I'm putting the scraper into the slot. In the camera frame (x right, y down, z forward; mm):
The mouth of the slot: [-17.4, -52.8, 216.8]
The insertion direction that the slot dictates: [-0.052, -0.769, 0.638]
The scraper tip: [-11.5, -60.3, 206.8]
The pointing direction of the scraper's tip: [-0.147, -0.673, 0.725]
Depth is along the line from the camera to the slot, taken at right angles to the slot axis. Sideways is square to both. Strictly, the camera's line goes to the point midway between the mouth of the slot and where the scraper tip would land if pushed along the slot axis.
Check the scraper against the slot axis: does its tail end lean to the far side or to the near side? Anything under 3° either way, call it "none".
near side
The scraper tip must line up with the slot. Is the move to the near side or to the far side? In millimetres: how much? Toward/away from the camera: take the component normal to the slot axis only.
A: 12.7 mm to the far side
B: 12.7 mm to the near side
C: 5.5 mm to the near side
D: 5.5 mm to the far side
A
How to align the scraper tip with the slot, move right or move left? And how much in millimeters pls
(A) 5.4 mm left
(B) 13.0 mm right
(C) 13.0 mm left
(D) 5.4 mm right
A
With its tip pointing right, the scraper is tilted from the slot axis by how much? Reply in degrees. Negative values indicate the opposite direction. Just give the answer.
-5
